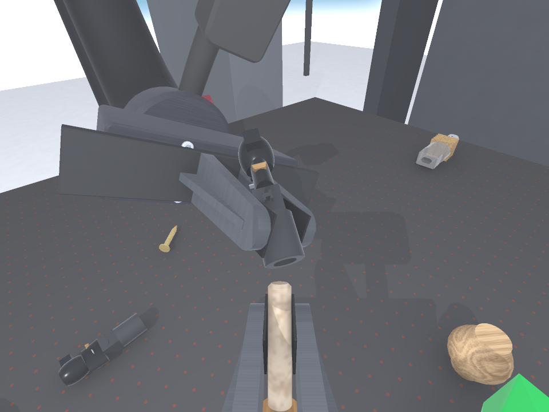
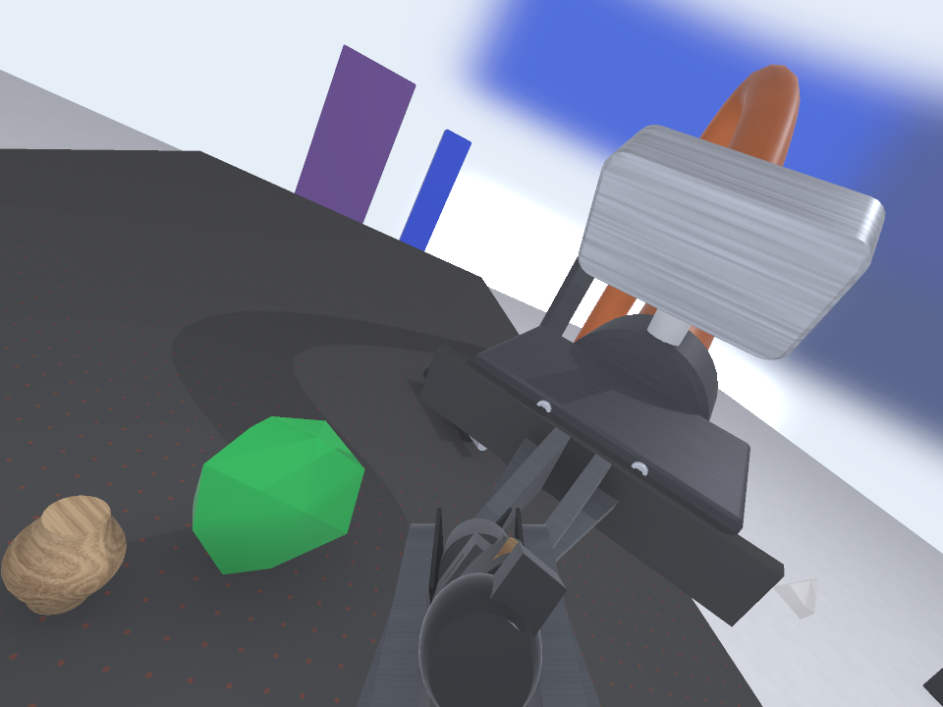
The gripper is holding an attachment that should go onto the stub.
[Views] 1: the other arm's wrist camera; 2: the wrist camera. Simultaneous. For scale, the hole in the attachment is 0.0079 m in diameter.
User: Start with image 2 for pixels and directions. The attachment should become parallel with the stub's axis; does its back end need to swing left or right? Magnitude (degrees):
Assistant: Left, 0.1 degrees
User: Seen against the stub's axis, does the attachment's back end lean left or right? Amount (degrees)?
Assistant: Right, 0.1 degrees
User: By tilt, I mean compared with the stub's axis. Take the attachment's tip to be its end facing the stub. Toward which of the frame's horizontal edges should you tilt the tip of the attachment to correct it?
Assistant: Toward the bottom edge
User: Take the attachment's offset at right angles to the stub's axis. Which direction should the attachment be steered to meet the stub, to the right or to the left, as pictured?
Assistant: It should be steered to the right.
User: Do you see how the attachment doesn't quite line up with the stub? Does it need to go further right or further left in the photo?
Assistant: It needs to go further right.
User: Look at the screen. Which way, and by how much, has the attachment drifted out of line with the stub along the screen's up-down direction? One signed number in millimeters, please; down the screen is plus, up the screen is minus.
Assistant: -0.7 mm
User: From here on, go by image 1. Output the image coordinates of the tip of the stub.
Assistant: [279, 282]
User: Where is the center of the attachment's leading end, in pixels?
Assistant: [285, 262]
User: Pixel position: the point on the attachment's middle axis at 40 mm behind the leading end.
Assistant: [257, 159]
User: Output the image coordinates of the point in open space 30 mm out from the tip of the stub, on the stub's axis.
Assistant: [279, 188]
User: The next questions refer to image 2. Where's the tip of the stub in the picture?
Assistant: [486, 563]
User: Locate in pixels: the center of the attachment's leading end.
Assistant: [478, 553]
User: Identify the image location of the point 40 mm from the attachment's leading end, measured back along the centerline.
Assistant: [480, 637]
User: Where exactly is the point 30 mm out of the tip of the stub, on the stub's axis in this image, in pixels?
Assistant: [489, 525]
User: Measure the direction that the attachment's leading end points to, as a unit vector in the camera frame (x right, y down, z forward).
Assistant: [0.01, 0.19, 0.98]
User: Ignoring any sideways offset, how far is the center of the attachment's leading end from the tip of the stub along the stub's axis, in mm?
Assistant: 6.3 mm
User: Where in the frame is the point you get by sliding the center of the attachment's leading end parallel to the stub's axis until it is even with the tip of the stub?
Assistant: [478, 559]
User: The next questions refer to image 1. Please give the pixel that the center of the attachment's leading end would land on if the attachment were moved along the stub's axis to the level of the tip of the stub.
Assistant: [285, 282]
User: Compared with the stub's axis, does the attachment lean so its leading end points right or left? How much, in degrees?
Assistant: Right, 14.9 degrees
